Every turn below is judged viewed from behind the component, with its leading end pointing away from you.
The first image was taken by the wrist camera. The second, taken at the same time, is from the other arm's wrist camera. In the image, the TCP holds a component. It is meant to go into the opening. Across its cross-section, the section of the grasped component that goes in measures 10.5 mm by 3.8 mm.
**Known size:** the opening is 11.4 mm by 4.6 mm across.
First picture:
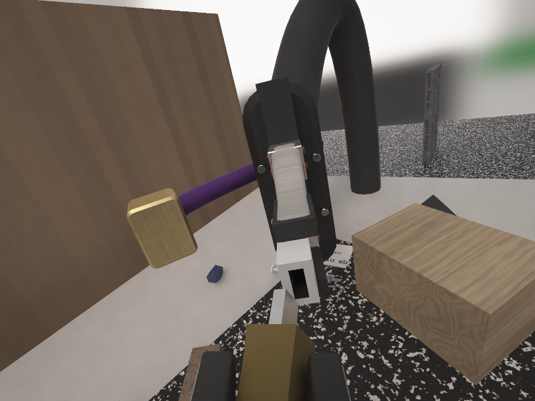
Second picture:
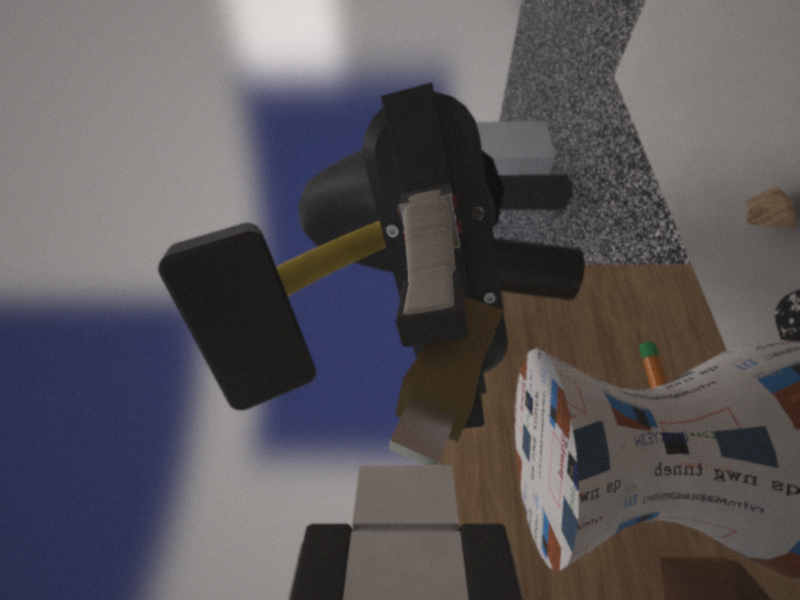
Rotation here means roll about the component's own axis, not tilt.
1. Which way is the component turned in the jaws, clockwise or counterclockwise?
Counterclockwise
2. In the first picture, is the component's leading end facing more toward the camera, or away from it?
Away
